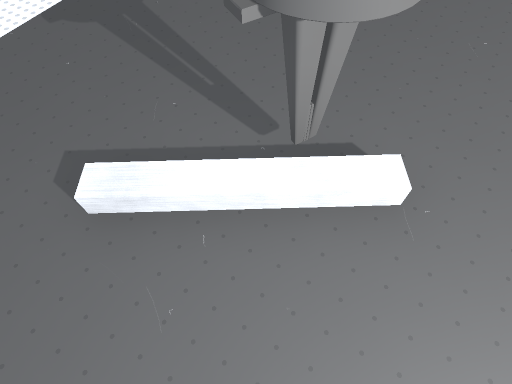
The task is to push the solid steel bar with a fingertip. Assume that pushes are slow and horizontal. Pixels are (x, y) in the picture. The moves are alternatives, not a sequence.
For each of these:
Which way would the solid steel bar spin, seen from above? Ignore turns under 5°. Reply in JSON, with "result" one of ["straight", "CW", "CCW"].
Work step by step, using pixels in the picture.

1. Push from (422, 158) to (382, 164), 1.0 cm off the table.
Center of mass: (243, 184)
The line of the push goes through the center of mass.
That leaves almost no lever to turn it.
Answer: {"result": "straight"}

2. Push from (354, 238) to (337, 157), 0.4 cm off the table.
Center of mass: (243, 184)
Looking along the push, its line passes 7.0 cm right of the center of mass.
Pushing on the right turns it counterclockwise.
Answer: {"result": "CCW"}

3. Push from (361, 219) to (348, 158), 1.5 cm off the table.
Center of mass: (243, 184)
Looking along the push, its line passes 7.4 cm right of the center of mass.
Pushing on the right turns it counterclockwise.
Answer: {"result": "CCW"}

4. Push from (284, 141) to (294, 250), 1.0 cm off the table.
Center of mass: (243, 184)
Looking along the push, its line passes 3.1 cm left of the center of mass.
Pushing on the left turns it clockwise.
Answer: {"result": "CW"}

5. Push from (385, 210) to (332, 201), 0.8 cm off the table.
Center of mass: (243, 184)
Looking along the push, its line passes 0.1 cm left of the center of mass.
That leaves almost no lever to turn it.
Answer: {"result": "straight"}
